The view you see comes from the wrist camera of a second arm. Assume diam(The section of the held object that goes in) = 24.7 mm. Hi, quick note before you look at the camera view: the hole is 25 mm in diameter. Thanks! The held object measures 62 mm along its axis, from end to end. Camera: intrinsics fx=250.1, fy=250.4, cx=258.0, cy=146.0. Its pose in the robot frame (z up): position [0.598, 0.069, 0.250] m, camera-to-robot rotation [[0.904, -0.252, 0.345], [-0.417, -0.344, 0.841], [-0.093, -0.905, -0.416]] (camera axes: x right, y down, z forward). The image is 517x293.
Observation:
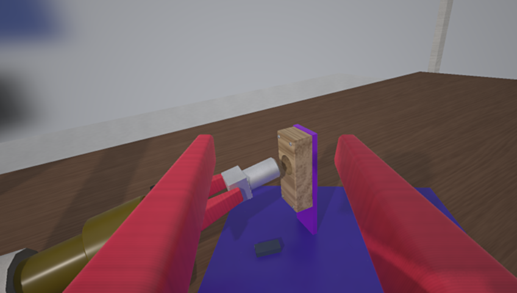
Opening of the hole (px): (286, 165)
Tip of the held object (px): (276, 166)
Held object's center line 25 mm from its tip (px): (257, 175)
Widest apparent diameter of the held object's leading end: 18 px
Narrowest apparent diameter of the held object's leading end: 5 px
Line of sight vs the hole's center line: 65°
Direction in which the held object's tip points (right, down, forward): [0.89, -0.39, 0.23]
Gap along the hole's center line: 11.2 mm
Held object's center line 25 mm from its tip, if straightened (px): (257, 172)
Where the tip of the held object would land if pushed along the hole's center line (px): (284, 163)
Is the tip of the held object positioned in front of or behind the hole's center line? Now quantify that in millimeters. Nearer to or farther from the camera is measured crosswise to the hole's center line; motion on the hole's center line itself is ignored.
Can't tell exactly from this view: probably between 4.0 mm in front and 8.0 mm behind. I'd look again from closer, or from another side.
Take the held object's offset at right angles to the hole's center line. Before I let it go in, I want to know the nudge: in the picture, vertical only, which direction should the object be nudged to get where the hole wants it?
Down
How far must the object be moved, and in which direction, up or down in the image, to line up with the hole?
2.3 mm down
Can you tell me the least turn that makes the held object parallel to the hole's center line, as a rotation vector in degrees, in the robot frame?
[0, 10, 2]
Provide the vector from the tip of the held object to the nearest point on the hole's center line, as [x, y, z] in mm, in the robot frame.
[0.0, -5.1, 0.5]
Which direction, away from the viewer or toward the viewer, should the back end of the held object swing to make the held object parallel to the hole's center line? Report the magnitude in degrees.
Toward, 8°
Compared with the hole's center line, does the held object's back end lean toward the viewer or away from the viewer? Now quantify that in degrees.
Away, 8°
